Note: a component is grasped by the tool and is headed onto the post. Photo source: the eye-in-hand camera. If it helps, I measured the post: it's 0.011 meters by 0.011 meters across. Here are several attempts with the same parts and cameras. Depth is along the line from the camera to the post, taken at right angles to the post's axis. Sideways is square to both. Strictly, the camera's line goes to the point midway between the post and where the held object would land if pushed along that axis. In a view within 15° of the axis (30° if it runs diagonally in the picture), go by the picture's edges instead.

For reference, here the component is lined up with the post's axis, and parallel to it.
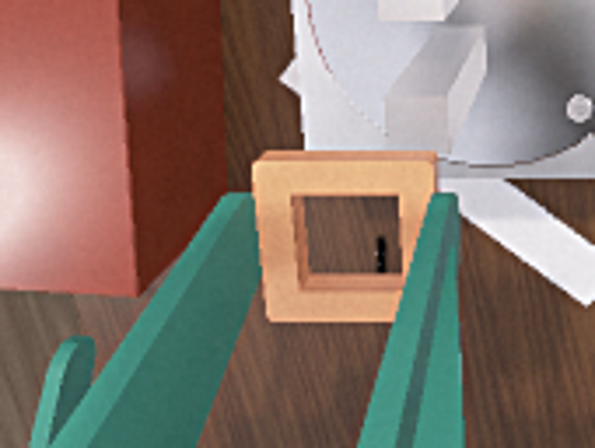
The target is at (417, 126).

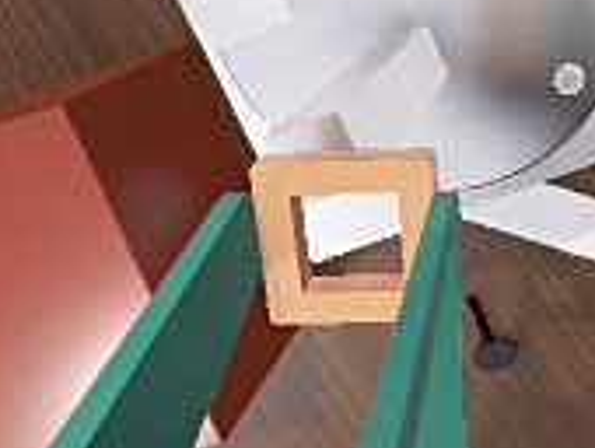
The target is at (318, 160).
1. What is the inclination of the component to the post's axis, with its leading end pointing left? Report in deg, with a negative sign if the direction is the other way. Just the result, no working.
2
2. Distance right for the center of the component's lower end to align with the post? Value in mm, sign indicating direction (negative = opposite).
-7
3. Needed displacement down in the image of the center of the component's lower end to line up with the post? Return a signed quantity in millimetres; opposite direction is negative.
-6
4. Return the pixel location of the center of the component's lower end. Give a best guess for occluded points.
(357, 228)
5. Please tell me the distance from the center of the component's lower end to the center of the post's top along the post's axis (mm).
8 mm

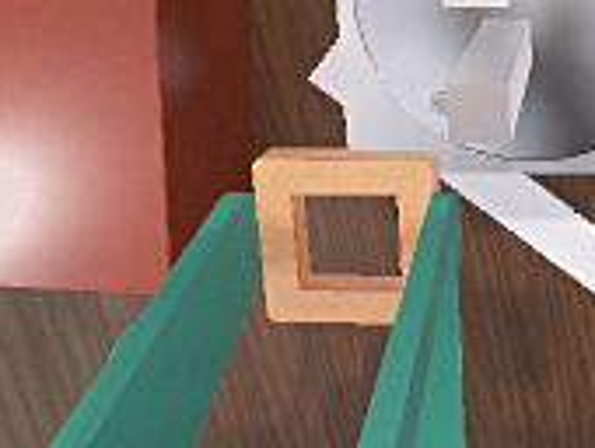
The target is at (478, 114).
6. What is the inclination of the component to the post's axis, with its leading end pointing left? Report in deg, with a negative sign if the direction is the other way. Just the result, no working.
-2
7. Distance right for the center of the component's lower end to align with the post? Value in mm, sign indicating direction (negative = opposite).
8
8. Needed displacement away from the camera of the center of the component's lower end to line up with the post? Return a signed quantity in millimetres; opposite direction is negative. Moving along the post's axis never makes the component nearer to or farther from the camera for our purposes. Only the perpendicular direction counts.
-7
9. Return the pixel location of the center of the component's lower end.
(357, 229)
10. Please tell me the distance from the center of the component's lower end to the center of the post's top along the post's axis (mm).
40 mm

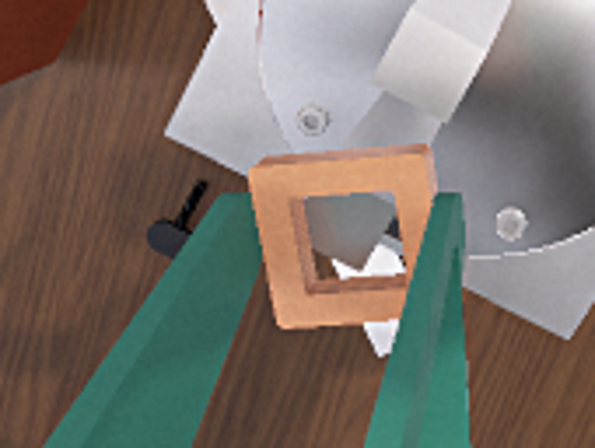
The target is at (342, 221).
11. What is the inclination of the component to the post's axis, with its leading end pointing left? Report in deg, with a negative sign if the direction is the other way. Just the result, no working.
-2
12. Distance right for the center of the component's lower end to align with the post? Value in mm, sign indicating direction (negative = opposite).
-2
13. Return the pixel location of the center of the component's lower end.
(358, 229)
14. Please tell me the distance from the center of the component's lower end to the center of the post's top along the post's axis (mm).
1 mm

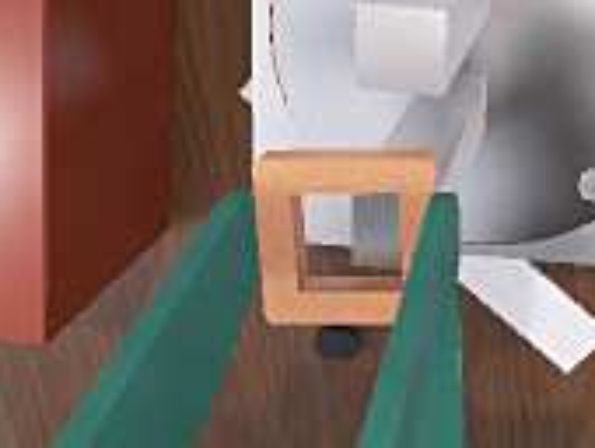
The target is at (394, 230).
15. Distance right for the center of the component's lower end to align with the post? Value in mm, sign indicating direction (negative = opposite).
4
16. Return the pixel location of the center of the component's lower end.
(356, 229)
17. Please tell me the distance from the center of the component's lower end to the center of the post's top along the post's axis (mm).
1 mm

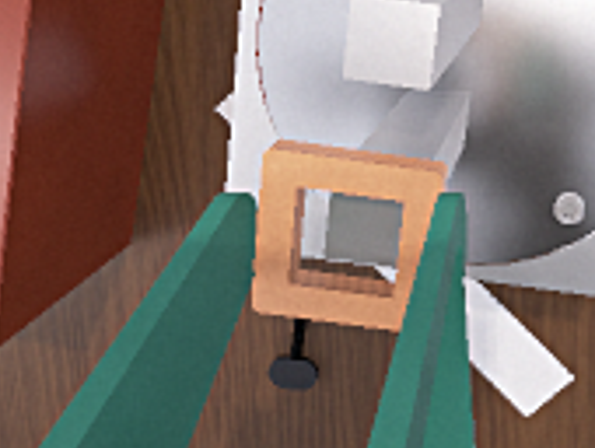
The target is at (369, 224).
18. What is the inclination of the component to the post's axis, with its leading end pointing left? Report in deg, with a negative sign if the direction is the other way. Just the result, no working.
0
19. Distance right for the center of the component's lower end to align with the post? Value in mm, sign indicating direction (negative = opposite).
2
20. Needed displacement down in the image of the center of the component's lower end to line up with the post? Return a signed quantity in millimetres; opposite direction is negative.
0
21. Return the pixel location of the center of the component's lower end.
(354, 229)
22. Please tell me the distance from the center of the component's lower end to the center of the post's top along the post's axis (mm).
1 mm

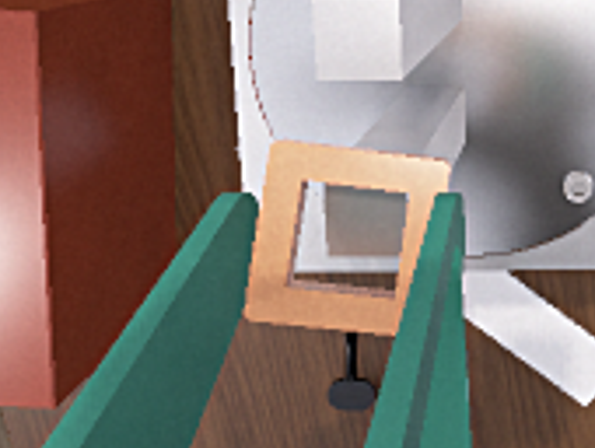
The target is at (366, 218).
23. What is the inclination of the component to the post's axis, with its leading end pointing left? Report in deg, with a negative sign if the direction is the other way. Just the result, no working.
6
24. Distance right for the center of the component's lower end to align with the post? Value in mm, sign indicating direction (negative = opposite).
1
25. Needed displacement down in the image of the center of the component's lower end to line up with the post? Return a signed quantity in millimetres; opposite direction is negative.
0
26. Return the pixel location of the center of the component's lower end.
(353, 233)
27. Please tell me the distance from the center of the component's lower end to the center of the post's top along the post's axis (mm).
4 mm

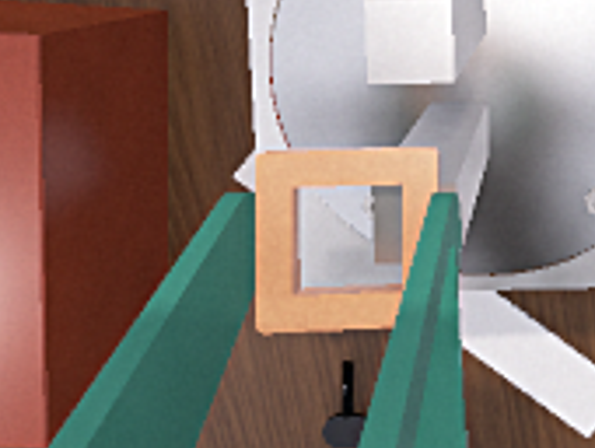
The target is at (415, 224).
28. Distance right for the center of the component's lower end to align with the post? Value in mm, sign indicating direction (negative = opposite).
6
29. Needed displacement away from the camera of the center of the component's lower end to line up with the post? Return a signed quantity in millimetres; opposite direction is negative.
-4
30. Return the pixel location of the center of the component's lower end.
(353, 233)
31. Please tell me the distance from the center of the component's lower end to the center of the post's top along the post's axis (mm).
3 mm
